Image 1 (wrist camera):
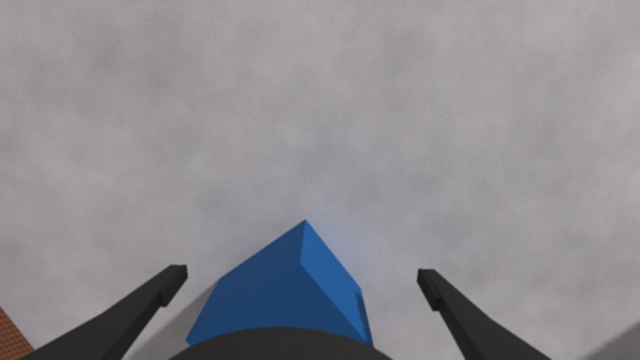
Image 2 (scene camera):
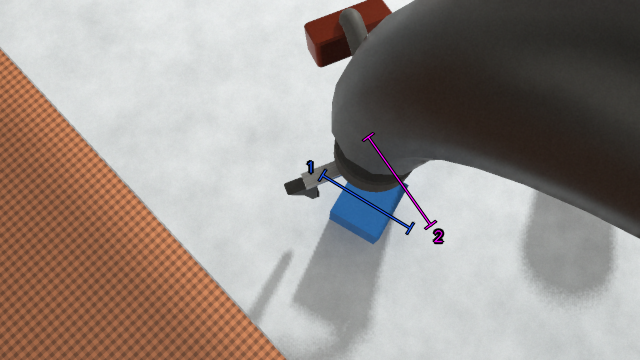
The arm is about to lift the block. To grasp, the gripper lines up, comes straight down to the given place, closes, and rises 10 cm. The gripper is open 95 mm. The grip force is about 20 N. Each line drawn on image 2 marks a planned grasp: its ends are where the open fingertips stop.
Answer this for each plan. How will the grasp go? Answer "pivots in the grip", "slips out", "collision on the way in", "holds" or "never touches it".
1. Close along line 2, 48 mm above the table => never touches it
